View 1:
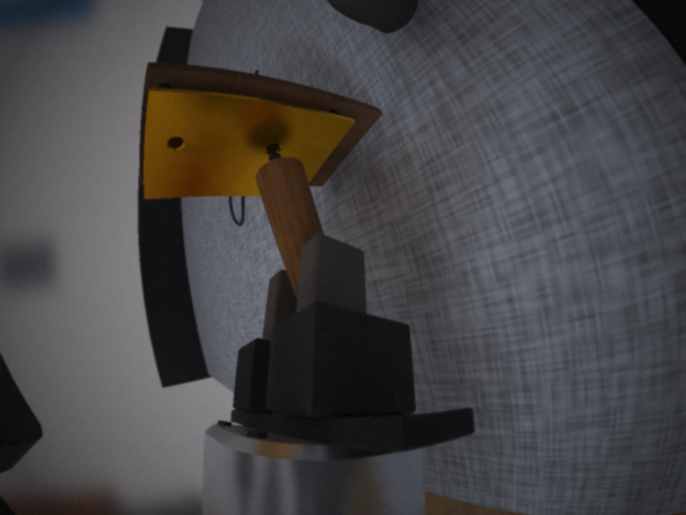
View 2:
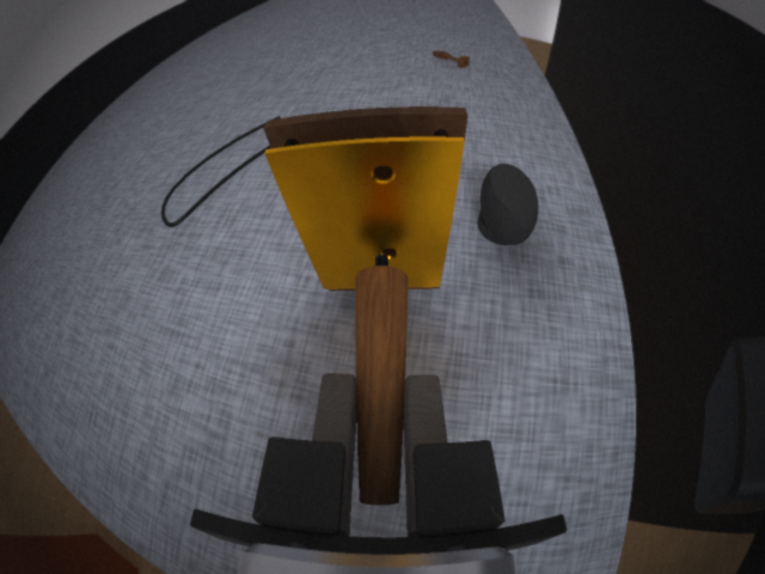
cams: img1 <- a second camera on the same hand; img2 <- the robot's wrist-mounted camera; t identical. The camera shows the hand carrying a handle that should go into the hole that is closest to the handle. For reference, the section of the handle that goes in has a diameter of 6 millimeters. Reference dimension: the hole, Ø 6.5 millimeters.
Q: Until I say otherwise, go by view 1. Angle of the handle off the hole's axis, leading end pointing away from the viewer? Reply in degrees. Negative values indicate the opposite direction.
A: 0
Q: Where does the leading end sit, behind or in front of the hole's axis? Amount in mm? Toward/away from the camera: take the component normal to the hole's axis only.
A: 4 mm behind
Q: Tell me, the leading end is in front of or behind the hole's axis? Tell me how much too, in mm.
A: 4 mm behind
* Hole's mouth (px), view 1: (273, 149)
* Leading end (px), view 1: (274, 156)
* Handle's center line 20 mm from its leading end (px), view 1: (284, 189)
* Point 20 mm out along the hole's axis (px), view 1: (283, 182)
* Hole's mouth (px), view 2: (389, 253)
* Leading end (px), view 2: (381, 257)
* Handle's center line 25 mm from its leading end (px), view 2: (381, 309)
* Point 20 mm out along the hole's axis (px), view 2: (389, 294)
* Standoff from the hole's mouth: 1 mm
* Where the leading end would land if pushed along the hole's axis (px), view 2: (381, 255)
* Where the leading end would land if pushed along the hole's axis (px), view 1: (274, 154)
